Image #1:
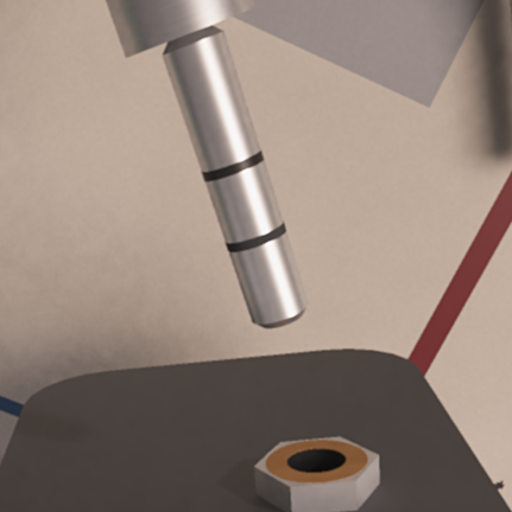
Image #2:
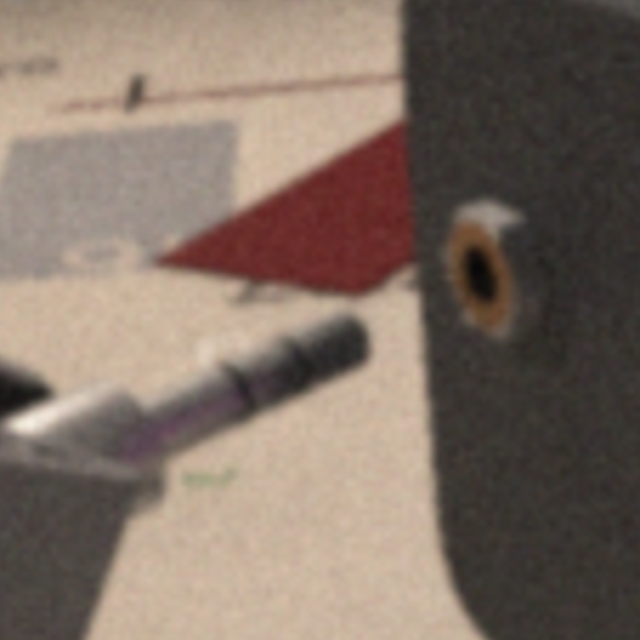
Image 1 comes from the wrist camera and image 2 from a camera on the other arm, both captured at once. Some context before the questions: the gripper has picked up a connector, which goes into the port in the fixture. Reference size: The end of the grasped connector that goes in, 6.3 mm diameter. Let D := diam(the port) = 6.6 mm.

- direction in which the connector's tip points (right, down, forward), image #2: [0.74, -0.32, 0.60]
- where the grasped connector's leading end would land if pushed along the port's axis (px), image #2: [495, 292]
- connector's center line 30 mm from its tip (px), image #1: [189, 33]
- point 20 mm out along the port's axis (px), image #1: [307, 287]
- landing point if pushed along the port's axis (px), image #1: [291, 458]
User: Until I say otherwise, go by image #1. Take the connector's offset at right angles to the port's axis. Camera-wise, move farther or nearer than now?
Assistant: Nearer
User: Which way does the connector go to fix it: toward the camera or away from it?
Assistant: Toward the camera, 1 mm.
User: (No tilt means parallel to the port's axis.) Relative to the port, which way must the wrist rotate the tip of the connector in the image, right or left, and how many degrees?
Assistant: Left, 14 degrees
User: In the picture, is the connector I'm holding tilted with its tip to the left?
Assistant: No
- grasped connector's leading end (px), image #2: [355, 334]
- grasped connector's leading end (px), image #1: [282, 320]
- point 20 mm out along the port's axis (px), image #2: [309, 326]
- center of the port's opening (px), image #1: [316, 460]
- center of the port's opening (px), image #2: [480, 275]
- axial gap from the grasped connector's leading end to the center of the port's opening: 16 mm
